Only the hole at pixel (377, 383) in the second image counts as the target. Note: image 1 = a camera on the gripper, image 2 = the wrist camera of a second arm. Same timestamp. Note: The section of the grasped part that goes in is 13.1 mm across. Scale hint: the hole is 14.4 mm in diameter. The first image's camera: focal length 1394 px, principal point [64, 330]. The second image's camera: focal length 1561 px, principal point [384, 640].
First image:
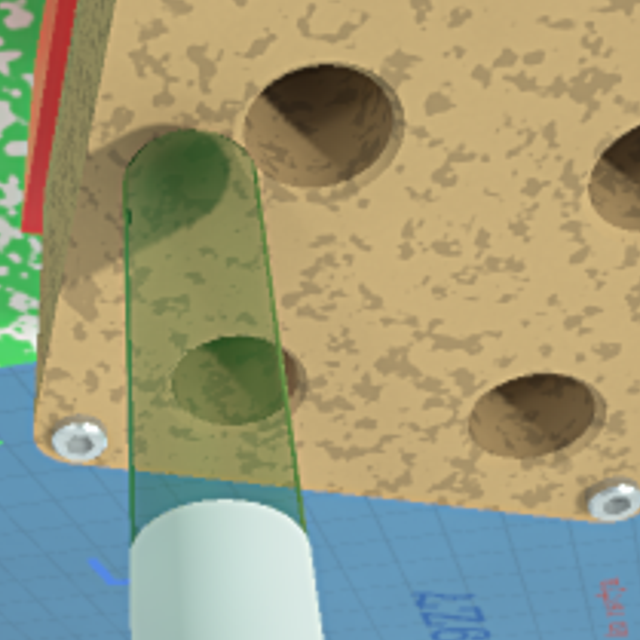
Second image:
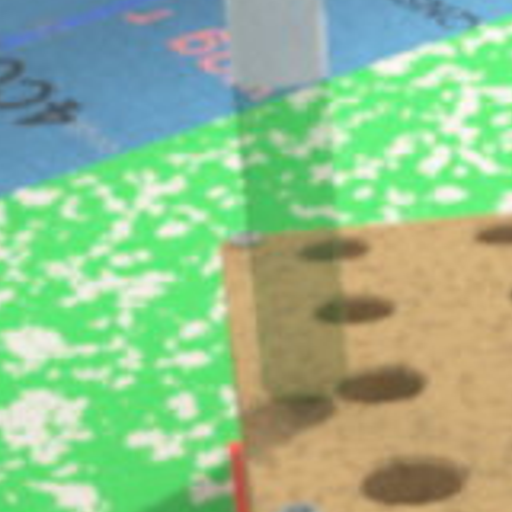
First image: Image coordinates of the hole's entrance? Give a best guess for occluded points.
[318, 134]

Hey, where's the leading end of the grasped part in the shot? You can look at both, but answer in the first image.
[189, 179]

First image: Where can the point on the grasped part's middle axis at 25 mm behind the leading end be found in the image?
[203, 358]

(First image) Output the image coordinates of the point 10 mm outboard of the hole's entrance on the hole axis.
[331, 197]

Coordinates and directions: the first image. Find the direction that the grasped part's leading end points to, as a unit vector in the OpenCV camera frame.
[0.02, -0.68, 0.73]

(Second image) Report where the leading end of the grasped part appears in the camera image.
[306, 390]

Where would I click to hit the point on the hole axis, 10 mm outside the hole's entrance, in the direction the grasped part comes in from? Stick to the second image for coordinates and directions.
[374, 322]

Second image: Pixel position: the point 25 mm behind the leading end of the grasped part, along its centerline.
[292, 227]

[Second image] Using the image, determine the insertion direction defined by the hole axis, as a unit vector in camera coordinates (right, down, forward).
[0.05, 0.85, 0.52]

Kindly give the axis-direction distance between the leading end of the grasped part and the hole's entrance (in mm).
2.4

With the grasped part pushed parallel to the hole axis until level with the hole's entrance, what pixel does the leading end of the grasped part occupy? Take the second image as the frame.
[307, 404]

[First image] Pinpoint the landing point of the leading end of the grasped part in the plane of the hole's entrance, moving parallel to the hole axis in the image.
[188, 164]

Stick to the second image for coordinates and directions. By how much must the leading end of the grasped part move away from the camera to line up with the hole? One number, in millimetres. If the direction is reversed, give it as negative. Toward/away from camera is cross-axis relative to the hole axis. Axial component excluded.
6.5

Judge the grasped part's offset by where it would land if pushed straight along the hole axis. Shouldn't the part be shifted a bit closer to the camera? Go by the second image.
No

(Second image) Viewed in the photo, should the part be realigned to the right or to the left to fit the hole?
Right

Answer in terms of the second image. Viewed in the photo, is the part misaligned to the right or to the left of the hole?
Left
